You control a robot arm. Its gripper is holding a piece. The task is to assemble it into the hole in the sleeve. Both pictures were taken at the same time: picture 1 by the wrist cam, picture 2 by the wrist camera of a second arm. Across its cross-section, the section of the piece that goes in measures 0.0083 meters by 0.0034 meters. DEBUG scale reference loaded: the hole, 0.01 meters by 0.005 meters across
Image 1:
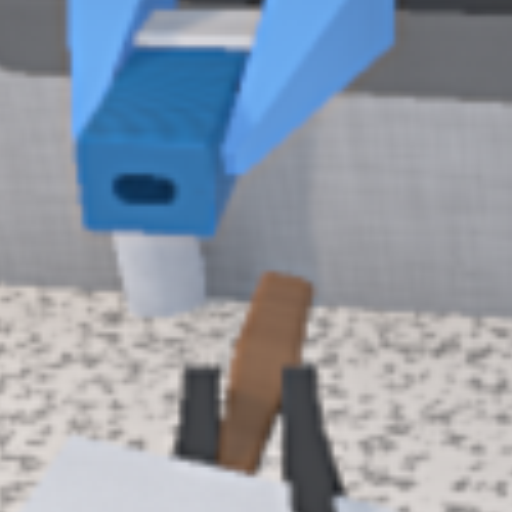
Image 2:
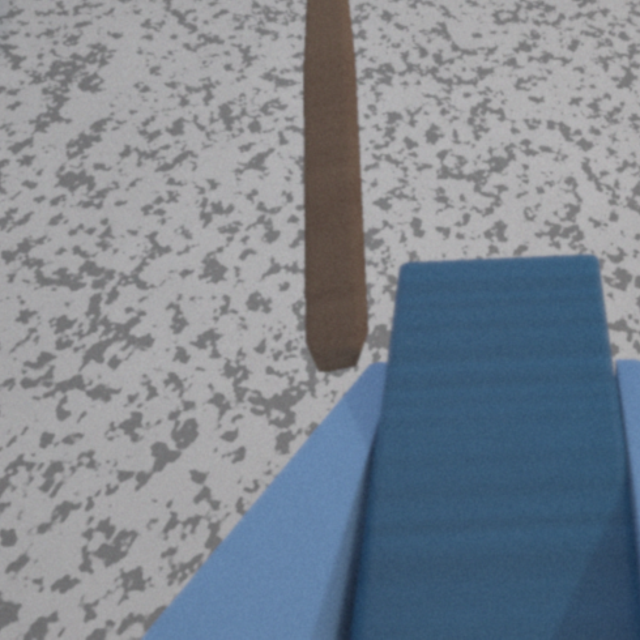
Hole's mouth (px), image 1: (144,189)
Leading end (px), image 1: (288,281)
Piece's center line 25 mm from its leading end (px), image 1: (277,318)
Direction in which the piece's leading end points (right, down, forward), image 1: [0.08, -0.18, 0.98]
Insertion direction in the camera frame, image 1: [0.18, -0.51, 0.84]
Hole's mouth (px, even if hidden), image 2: (502,301)
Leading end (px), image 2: (337,368)
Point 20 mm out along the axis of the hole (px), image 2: (502,176)
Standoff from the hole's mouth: 1.1 mm
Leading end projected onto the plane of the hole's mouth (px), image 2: (336,376)
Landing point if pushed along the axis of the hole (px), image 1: (289,277)
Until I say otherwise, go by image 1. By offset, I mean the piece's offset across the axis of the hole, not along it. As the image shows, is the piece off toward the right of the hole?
Yes
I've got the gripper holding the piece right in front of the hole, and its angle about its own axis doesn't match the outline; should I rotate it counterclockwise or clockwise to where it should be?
Rotate it 12.2° counterclockwise.
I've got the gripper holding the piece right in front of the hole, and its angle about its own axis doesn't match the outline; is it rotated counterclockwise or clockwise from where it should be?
It's rotated 12.2° clockwise from where it should be.
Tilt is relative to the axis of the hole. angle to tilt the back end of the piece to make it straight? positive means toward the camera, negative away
-21.2°
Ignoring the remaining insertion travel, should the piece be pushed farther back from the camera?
No.
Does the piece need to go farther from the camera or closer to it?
Closer to the camera, by 4.6 mm.
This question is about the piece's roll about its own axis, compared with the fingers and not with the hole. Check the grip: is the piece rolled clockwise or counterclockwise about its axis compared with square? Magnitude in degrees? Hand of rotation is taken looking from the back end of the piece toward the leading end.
13.1° clockwise
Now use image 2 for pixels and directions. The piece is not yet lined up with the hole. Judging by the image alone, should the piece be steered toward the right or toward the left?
Toward the right
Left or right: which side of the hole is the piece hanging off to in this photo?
left
